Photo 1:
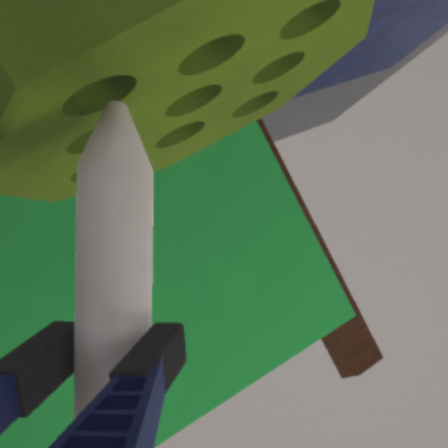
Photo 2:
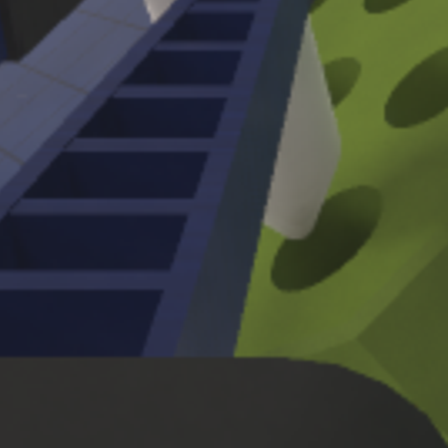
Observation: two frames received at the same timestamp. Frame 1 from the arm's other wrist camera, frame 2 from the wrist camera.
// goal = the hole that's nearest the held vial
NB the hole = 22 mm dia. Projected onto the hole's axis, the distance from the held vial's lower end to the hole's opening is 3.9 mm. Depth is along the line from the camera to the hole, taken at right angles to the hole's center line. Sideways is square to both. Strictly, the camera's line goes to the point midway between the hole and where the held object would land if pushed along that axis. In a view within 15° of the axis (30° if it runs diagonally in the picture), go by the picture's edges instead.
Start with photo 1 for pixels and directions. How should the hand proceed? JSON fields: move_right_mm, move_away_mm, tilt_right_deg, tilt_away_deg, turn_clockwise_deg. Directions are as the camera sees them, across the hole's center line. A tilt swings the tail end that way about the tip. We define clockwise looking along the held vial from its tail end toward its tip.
{"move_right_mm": -3.1, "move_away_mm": 0.4, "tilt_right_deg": 29, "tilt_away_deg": 4, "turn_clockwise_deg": 0}
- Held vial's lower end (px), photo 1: [116, 104]
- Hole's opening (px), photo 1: [99, 96]
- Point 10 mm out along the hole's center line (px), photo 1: [118, 129]
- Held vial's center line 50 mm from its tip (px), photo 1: [114, 283]
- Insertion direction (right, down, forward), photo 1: [-0.45, -0.88, -0.16]
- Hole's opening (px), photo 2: [326, 237]
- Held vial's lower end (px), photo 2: [298, 226]
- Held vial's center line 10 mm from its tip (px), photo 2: [286, 189]
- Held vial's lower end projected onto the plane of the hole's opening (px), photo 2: [312, 242]
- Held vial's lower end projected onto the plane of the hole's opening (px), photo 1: [109, 91]
